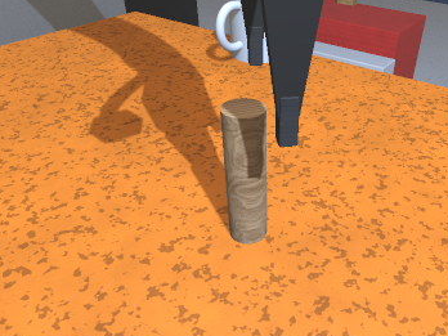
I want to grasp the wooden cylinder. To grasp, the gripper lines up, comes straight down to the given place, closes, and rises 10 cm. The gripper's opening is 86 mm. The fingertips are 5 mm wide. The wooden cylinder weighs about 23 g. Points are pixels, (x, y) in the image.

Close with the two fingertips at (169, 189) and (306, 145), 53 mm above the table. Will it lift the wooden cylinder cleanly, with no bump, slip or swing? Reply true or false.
true
